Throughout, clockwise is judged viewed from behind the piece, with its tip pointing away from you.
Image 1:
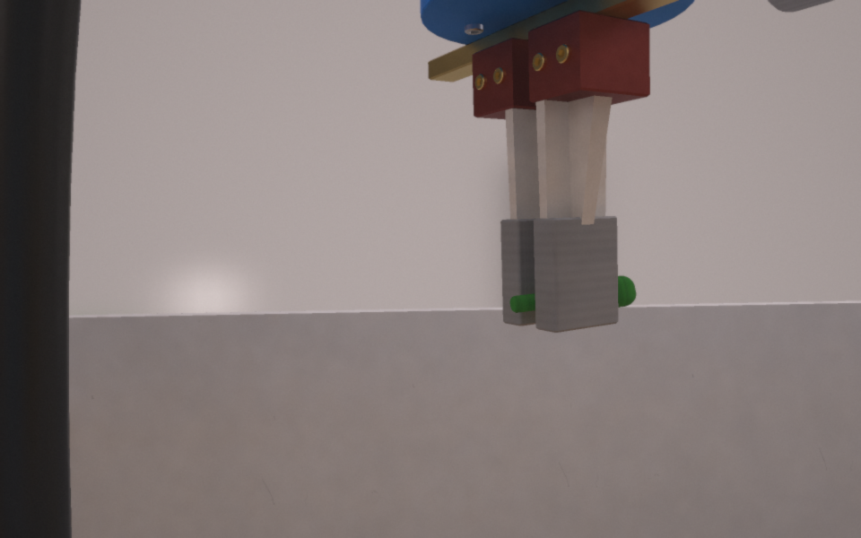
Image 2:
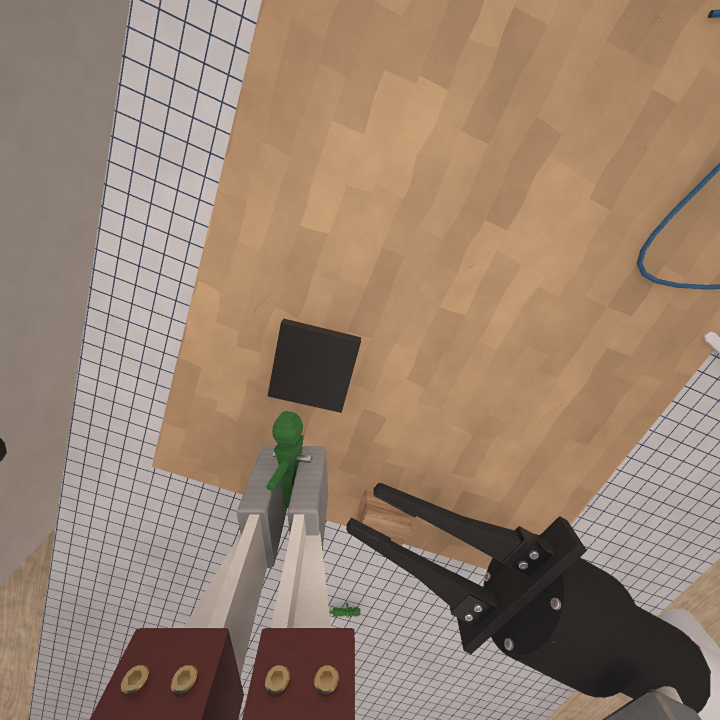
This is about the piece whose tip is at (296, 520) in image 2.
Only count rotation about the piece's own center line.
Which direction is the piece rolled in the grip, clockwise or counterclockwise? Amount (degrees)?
12.8 degrees clockwise
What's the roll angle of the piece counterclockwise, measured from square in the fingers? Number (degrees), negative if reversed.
-12.8
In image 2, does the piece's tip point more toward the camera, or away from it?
Away
